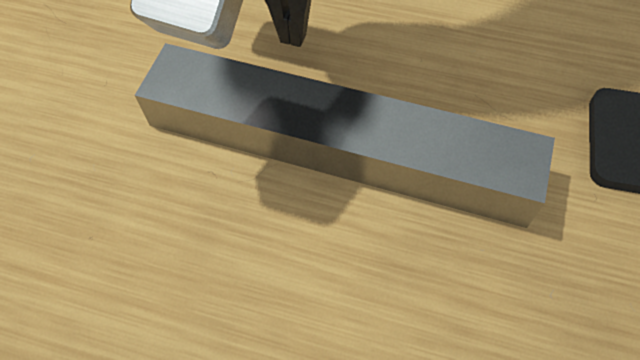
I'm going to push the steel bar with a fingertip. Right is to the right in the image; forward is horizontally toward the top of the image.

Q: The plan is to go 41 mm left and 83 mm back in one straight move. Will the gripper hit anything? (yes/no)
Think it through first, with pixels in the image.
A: Path of the gripper's tip: (293, 38) to (219, 145)
Height above the table: 11 mm to 11 mm
After 39 mm, a finger hits the steel bar at (260, 67).
Answer: yes
